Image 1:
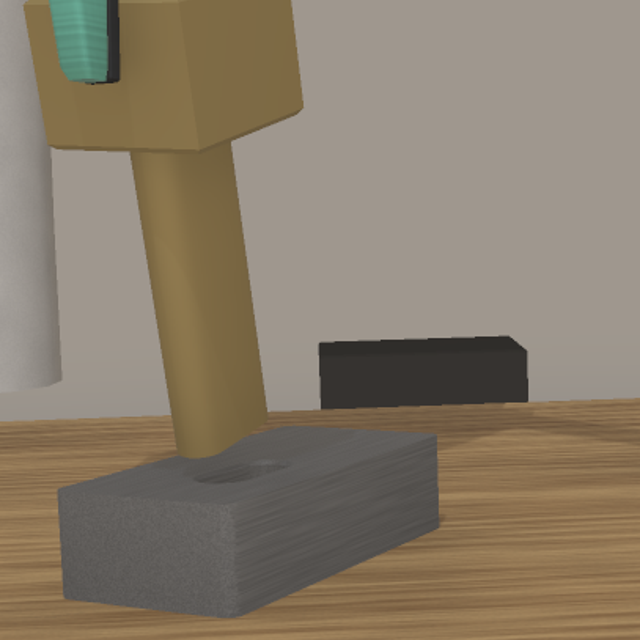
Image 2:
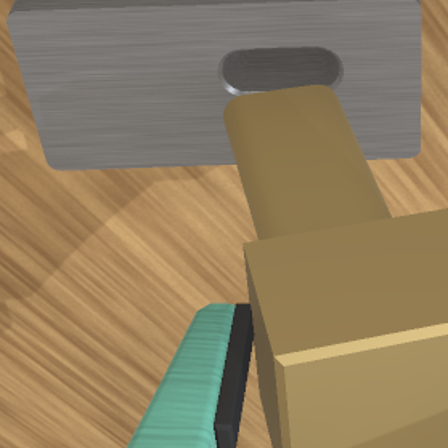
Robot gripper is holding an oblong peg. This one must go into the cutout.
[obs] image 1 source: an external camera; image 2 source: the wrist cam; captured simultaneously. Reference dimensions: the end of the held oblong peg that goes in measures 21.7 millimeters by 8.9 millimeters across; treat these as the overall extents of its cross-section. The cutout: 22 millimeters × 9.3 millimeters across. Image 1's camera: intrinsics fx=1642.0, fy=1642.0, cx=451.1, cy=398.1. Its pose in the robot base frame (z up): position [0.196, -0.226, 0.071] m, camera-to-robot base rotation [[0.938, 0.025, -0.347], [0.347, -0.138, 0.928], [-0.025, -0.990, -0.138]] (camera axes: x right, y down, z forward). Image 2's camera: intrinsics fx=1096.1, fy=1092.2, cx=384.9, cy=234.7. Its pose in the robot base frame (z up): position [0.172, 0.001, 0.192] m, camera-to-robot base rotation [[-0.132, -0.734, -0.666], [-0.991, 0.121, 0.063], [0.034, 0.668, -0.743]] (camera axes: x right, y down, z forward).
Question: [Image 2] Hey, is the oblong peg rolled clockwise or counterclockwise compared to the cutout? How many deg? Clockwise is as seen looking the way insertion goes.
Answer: 1° clockwise
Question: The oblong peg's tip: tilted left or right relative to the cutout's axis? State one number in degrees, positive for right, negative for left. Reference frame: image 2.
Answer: -13
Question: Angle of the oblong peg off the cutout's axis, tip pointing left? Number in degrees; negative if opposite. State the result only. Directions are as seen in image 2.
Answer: +13
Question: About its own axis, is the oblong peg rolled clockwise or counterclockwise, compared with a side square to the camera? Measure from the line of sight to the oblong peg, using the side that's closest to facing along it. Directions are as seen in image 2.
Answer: Clockwise
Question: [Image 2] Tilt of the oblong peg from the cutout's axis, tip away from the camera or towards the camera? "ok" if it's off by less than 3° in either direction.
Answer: Away
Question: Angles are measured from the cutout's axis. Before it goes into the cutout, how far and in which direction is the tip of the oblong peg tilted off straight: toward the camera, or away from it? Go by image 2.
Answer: 5° away from the camera
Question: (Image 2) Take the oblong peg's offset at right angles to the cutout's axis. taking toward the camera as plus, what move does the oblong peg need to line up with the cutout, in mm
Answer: +4.0 mm
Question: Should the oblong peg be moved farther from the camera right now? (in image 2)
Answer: No
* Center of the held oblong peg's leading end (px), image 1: [223, 434]
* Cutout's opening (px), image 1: [244, 471]
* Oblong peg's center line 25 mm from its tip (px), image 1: [204, 301]
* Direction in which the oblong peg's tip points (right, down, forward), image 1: [0.09, 0.93, 0.36]
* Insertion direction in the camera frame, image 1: [0.02, 0.99, 0.14]
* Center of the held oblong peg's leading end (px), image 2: [281, 110]
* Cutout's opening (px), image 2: [280, 72]
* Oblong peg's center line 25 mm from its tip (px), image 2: [309, 186]
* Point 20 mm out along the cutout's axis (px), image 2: [276, 136]
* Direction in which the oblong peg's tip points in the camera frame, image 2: [-0.26, -0.60, 0.75]
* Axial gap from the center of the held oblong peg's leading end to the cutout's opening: 6.4 mm
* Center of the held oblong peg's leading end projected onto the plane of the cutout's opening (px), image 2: [282, 90]
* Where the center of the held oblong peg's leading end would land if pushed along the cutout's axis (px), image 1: [225, 469]
